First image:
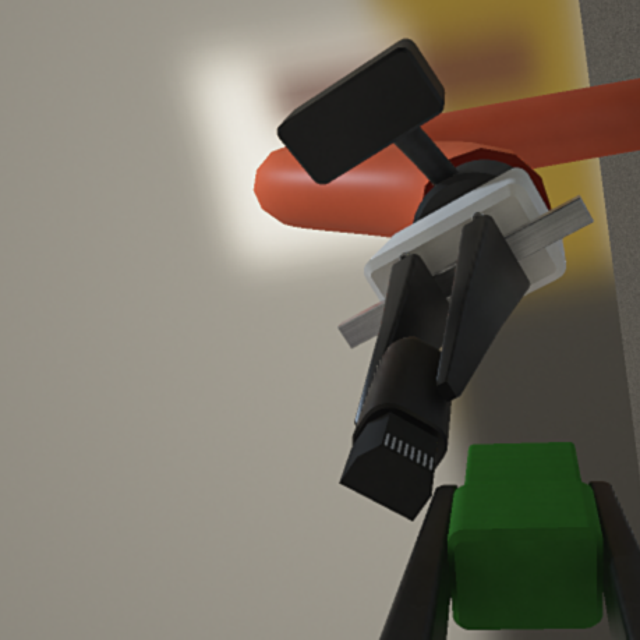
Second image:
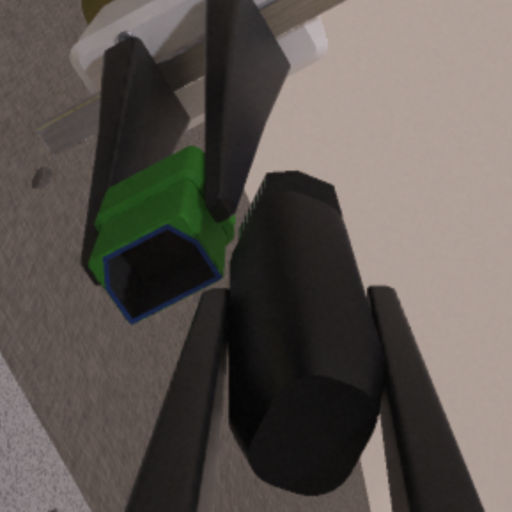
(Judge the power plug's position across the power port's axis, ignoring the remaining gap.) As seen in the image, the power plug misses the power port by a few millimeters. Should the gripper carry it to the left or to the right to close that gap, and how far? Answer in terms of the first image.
To the right, 24 mm
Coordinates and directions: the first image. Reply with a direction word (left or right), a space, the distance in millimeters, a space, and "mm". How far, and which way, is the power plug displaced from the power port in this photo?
left 24 mm
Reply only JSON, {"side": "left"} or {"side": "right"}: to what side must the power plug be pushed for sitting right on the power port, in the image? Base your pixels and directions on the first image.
{"side": "right"}
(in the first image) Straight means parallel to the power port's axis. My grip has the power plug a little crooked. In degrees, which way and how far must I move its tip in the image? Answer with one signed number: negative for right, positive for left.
3°
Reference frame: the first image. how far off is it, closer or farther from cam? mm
farther, 5 mm
